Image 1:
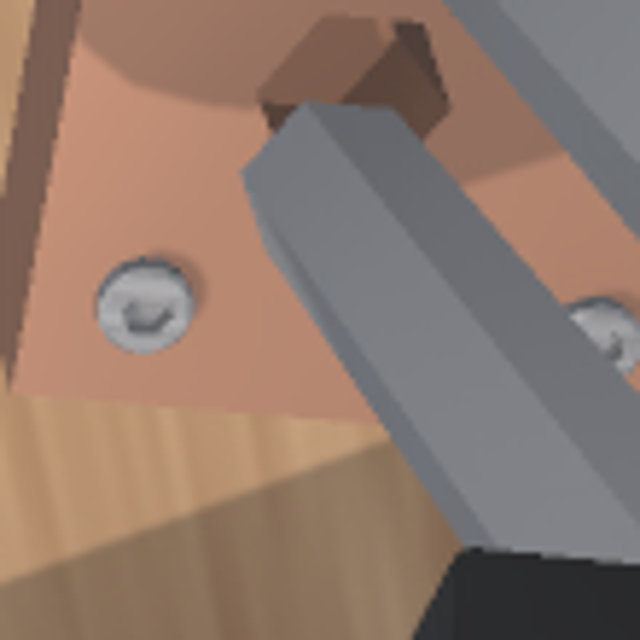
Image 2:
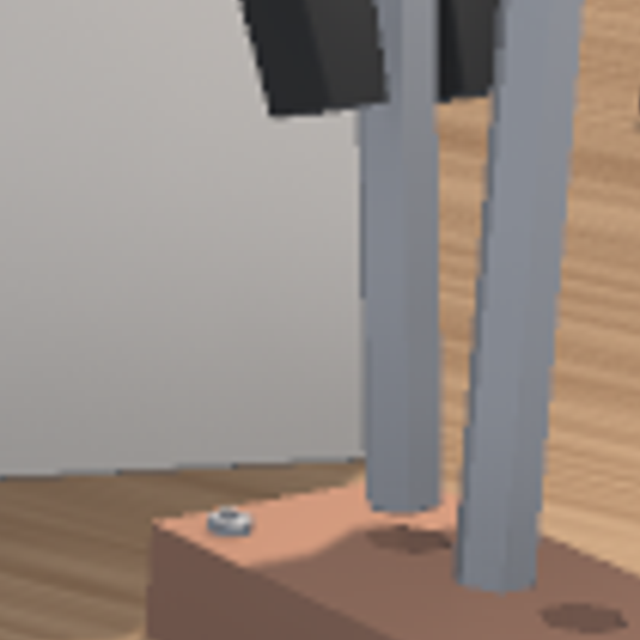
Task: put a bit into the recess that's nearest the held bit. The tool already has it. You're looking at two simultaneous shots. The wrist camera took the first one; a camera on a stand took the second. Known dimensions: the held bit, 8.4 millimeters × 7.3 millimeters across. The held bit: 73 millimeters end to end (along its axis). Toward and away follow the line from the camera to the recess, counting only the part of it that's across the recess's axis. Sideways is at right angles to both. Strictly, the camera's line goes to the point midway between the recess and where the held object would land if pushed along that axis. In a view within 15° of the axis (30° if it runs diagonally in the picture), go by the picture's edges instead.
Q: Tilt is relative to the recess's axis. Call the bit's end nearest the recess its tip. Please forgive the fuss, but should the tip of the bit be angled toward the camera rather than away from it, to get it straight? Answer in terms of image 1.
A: No

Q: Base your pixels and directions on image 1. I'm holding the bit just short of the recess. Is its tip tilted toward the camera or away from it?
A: Toward the camera.

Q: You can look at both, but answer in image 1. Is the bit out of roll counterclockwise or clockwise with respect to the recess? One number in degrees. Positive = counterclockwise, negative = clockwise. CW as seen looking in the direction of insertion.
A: -1

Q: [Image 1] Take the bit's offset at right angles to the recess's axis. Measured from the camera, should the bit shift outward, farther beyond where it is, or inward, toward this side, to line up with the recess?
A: Inward

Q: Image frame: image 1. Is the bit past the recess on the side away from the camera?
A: Yes

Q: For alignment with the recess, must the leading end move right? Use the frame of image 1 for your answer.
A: Yes

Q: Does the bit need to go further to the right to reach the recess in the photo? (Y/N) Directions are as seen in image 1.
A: Y
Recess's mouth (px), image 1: [354, 101]
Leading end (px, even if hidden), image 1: [324, 175]
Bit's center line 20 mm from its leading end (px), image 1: [484, 386]
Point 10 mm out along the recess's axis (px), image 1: [408, 184]
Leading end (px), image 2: [403, 503]
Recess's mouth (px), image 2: [408, 539]
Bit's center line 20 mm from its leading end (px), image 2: [400, 312]
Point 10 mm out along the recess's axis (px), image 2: [416, 442]
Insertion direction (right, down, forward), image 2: [-0.08, 0.98, 0.18]
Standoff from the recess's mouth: 3 mm
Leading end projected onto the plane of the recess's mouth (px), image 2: [401, 529]
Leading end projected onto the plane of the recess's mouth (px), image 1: [311, 153]

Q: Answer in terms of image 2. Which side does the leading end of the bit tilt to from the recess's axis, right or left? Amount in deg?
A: 5° right

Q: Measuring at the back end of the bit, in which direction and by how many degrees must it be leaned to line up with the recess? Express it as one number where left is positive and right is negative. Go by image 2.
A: -5°

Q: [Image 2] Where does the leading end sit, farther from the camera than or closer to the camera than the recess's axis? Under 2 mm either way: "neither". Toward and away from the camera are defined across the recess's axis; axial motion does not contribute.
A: Farther

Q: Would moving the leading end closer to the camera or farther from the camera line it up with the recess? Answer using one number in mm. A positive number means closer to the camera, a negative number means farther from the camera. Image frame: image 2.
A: 3
